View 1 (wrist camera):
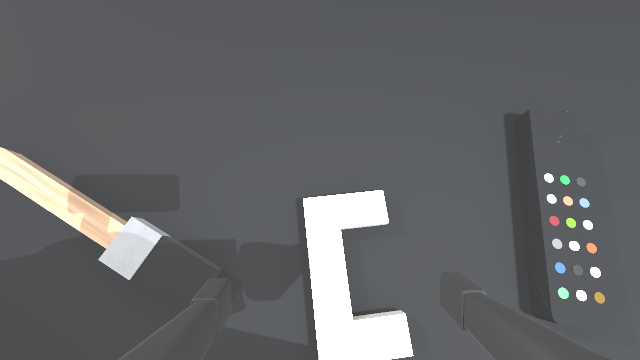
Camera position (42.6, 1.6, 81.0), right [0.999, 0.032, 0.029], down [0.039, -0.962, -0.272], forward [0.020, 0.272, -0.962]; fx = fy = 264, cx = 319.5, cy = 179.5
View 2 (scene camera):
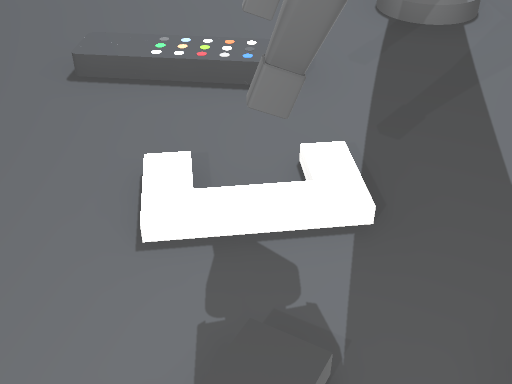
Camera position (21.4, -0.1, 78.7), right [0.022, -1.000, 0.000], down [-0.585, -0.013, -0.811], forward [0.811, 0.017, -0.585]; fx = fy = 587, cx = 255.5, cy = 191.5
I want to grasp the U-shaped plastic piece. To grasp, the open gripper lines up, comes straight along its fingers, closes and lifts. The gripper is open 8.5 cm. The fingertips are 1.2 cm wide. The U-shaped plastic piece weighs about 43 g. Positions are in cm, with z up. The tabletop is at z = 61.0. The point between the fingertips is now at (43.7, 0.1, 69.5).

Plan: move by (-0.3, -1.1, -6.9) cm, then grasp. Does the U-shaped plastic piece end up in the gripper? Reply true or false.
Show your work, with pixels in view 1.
Open fingertips: (256, 297) and (386, 293)
Their height above the table: 1.5 cm
Way in: clear.
Between the pads: nothing. They close 0.3 cm short of it.
Answer: false
